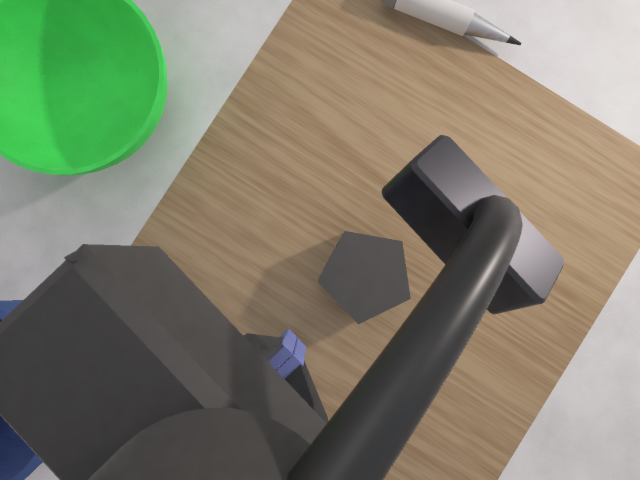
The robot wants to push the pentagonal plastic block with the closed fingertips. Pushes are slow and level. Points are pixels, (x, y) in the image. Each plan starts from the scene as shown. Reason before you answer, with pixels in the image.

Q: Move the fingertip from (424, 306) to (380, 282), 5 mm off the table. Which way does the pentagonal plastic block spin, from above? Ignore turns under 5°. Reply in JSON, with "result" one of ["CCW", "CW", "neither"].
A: Center of mass: (364, 274)
The line of the push goes through the center of mass.
That leaves almost no lever to turn it.
Answer: {"result": "neither"}

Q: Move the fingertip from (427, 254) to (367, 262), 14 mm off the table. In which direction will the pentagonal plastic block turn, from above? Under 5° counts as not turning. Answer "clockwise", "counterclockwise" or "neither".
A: Center of mass: (364, 274)
Looking along the push, its line passes 8 mm right of the center of mass.
Pushing on the right turns it counterclockwise.
Answer: counterclockwise

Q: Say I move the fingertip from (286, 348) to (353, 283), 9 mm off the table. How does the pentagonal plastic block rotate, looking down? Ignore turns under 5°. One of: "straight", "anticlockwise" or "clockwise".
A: Center of mass: (364, 274)
The line of the push goes through the center of mass.
That leaves almost no lever to turn it.
Answer: straight
